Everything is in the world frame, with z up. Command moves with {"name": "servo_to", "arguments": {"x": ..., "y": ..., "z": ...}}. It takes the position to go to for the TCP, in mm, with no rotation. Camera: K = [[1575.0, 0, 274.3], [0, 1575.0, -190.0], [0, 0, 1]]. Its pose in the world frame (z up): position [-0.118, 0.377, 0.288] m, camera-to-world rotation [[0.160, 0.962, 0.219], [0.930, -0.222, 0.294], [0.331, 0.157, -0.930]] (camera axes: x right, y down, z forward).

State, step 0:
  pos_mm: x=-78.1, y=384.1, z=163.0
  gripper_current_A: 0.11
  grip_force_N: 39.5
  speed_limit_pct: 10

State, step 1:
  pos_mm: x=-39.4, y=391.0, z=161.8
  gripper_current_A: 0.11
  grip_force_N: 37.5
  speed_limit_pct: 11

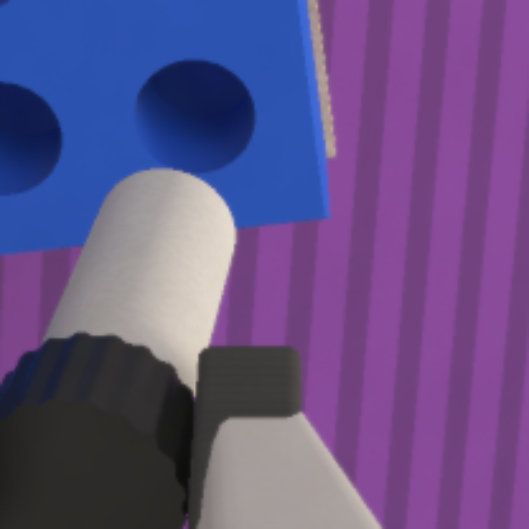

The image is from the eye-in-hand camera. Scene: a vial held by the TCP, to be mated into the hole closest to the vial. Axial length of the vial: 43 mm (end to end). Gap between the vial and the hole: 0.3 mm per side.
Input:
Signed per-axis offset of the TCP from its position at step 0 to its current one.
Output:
x=38.7, y=6.9, z=-1.2

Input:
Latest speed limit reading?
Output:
11%

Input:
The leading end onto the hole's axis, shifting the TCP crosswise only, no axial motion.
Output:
{"name": "servo_to", "arguments": {"x": -38.3, "y": 391.8, "z": 162.1}}
